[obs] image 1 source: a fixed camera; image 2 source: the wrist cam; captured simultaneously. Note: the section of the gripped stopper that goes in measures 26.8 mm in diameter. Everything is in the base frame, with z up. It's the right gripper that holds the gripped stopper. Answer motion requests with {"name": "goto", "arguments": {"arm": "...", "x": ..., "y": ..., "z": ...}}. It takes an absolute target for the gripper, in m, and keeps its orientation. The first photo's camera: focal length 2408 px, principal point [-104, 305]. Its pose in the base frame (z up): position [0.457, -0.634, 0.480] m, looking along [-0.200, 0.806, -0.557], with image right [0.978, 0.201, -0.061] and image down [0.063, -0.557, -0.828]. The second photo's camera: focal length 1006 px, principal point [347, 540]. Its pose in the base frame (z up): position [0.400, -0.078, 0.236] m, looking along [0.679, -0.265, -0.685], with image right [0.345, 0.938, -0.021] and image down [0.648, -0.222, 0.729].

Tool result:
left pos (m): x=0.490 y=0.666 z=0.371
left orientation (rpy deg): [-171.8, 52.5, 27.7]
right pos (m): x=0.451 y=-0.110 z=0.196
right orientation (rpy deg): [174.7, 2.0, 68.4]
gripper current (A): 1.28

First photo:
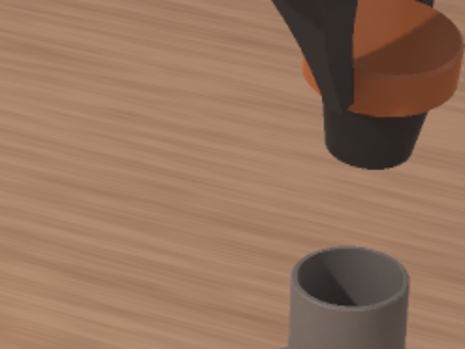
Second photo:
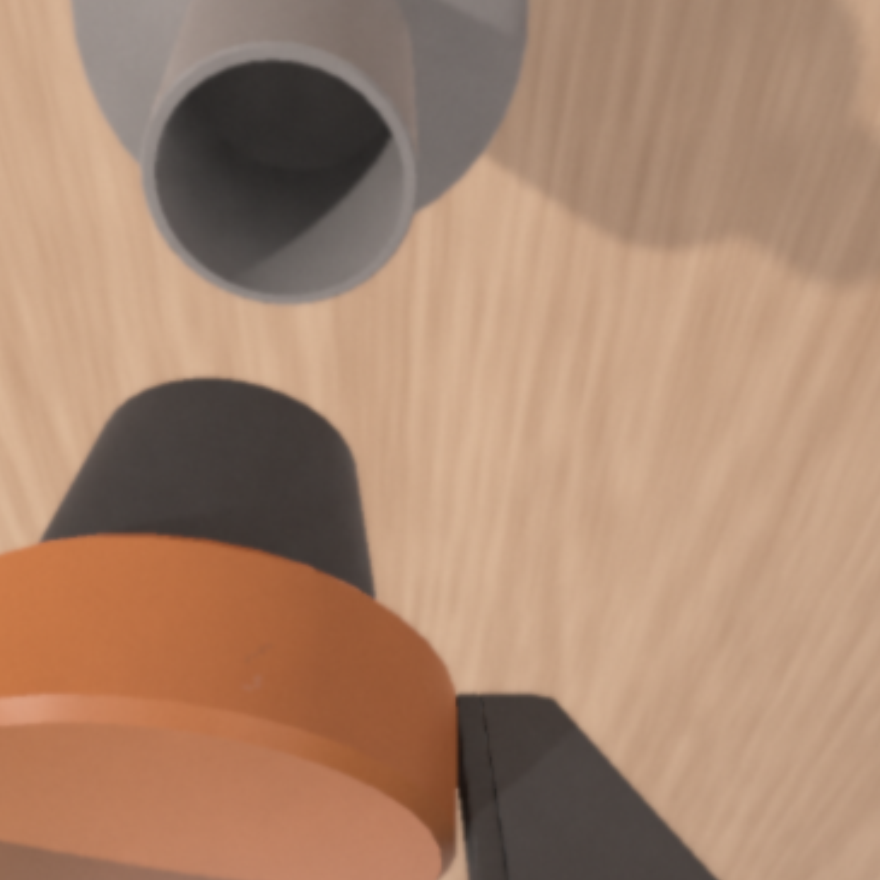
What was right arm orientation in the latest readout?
[174.7, 2.0, 68.4]
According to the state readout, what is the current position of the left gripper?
x=0.490 y=0.666 z=0.371
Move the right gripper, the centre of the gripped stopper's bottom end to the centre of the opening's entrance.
{"name": "goto", "arguments": {"arm": "right", "x": 0.448, "y": -0.107, "z": 0.155}}
